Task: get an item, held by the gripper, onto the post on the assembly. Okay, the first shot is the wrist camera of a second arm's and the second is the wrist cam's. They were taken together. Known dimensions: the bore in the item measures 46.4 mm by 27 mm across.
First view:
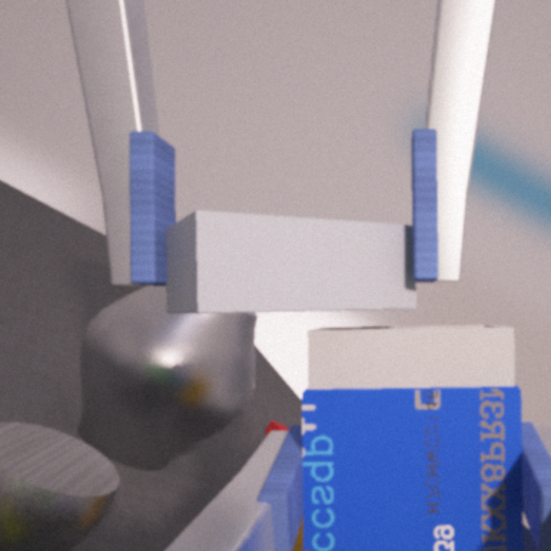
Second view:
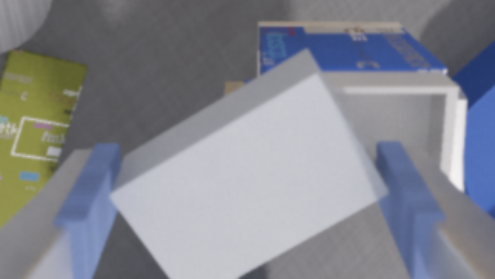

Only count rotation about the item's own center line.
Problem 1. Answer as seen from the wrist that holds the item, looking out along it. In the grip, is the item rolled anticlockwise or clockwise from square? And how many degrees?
31 deg anticlockwise
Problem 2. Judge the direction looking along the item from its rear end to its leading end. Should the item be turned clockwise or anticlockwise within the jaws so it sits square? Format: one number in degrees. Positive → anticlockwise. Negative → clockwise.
-31
